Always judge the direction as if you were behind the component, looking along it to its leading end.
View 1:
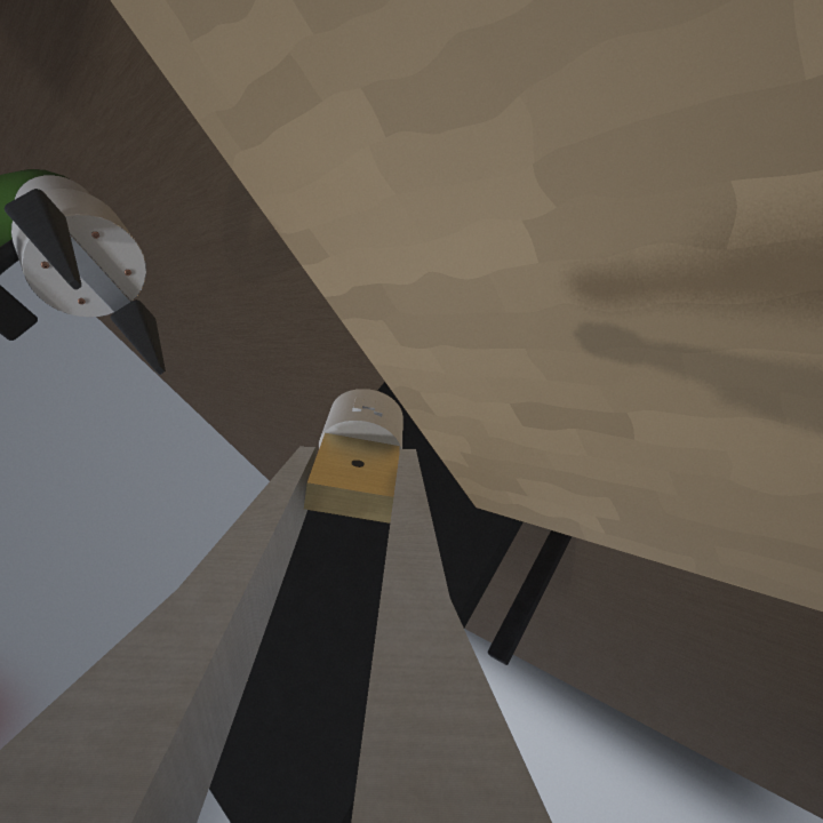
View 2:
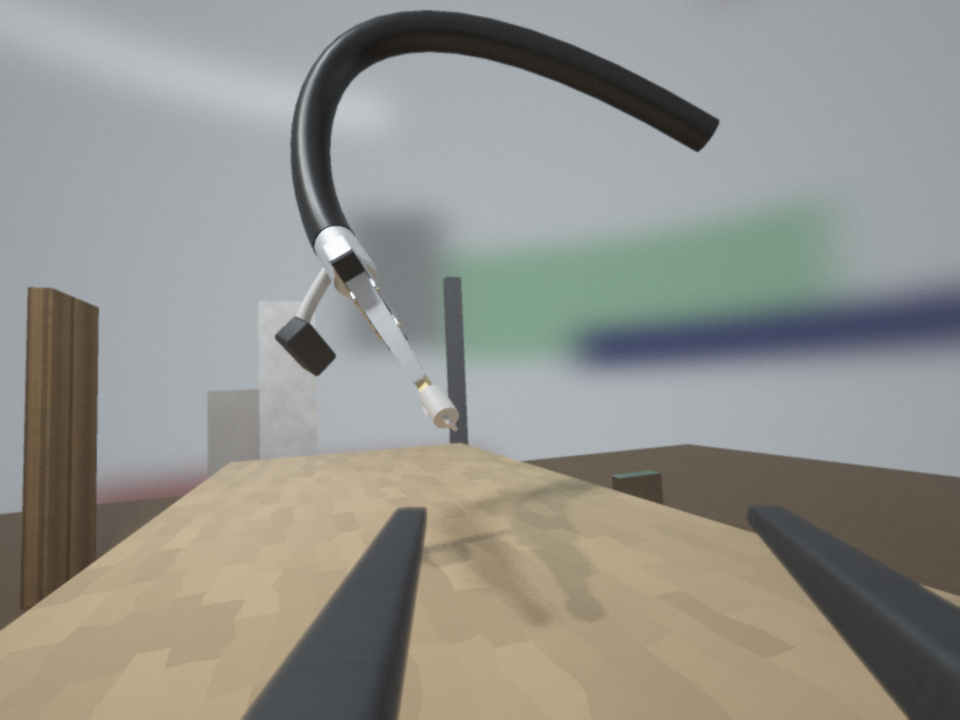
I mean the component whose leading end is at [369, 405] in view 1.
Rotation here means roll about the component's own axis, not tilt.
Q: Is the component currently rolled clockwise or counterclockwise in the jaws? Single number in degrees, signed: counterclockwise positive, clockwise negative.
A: -11
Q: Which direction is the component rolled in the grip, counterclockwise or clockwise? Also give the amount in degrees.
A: Clockwise, 11°
